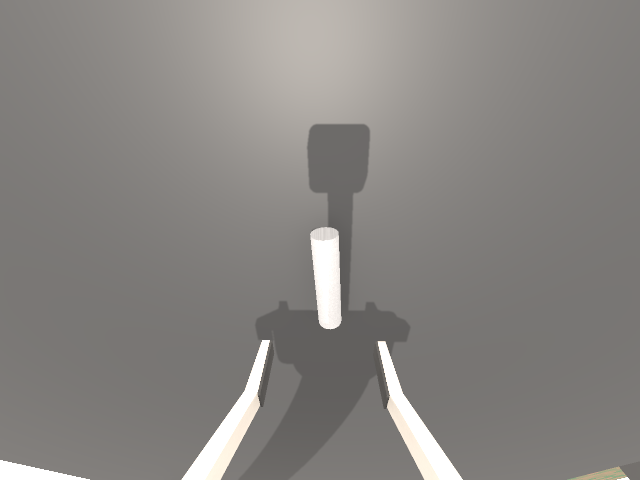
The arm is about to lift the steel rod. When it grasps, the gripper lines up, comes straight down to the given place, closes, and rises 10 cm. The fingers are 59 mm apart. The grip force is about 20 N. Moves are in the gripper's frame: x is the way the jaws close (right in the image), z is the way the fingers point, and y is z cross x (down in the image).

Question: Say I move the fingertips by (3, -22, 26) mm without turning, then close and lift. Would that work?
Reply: No.
